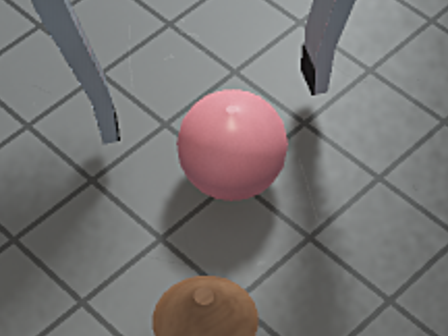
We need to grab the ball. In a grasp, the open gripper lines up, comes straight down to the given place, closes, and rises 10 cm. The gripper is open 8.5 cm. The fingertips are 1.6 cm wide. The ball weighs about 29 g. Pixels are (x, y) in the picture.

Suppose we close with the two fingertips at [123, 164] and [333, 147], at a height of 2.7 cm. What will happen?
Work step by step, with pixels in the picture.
Way in: clear.
The fingers overlap it by 1.9 cm from their tips.
Width at the pads: 4.3 cm
Once gripped, the pads press on it about 10° from head-on.
Weight: about 29 g
Center of mass: [232, 145], 0.9 cm horizontally from the middle of where it's gripped
The pads can hold that.
Answer: It's held firmly, and lifts cleanly.
